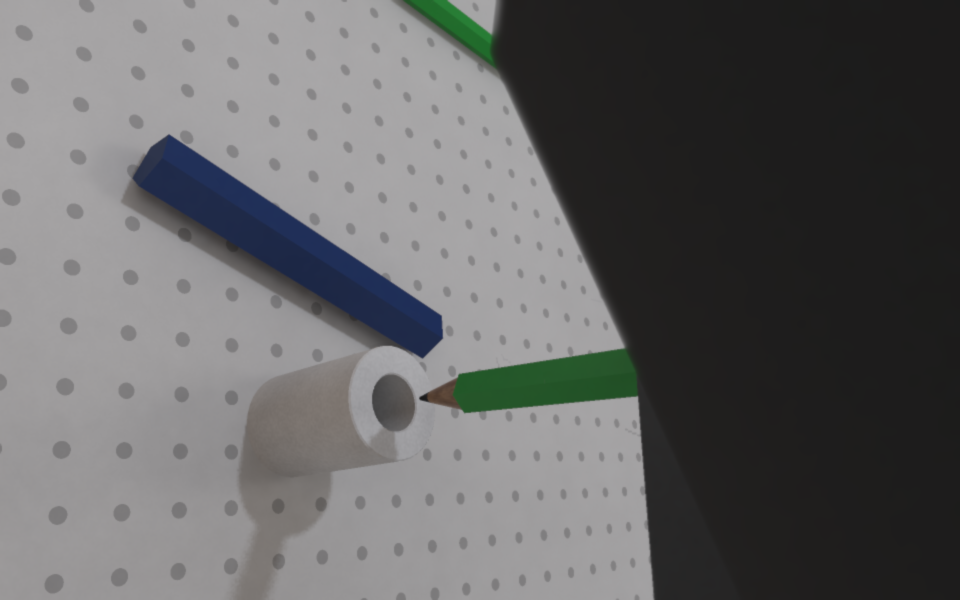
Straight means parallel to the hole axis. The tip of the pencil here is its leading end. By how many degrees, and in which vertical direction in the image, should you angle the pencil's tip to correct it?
3° down

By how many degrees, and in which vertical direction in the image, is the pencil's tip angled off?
3° up

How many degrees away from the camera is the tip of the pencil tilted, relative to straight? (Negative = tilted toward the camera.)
9°

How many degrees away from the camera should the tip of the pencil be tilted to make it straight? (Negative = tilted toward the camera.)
-9°

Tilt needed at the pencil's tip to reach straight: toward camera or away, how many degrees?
Toward, 9°

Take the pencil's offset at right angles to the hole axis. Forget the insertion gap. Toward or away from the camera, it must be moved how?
Away from the camera

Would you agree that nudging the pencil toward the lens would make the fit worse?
Yes

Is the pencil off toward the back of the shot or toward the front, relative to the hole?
Toward the front
